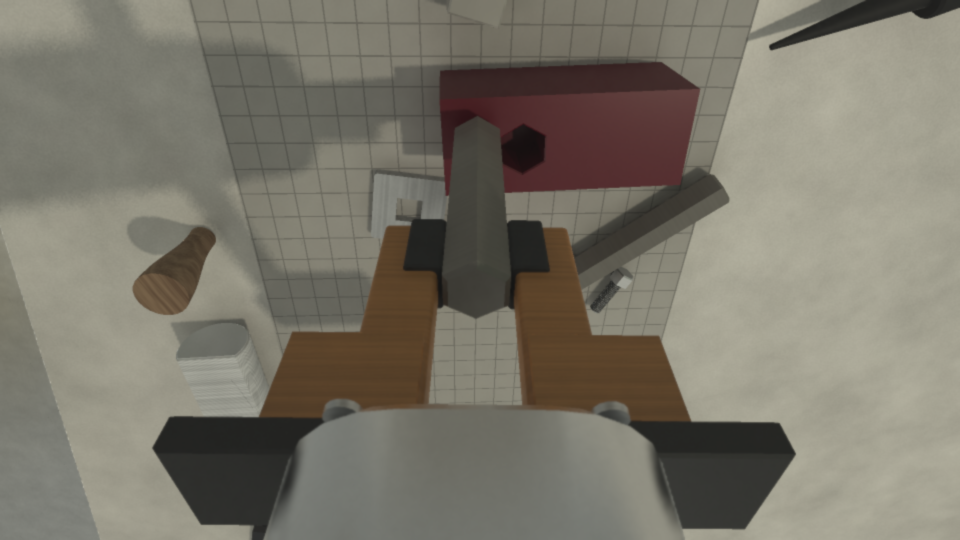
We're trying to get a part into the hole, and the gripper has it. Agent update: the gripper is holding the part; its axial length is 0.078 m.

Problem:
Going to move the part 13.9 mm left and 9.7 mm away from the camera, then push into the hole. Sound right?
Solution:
No. That move goes the wrong way. Swing the part's back end 4.1° right and 2.8° towards the camera, pivoting on its tip. Roll it 2.1° counterclockwise, as seen from its back end. Shift the part 13.9 mm right and 9.7 mm away from the camera. Then guide it straight in.
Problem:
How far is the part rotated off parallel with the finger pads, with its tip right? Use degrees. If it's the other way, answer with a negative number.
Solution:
0.0
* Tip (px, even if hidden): (477, 138)
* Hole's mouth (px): (522, 149)
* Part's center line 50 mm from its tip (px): (476, 222)
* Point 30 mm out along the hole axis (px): (535, 188)
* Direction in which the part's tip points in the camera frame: [0.00, -0.61, 0.79]
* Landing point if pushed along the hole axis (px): (476, 134)
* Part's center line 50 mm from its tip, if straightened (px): (488, 211)
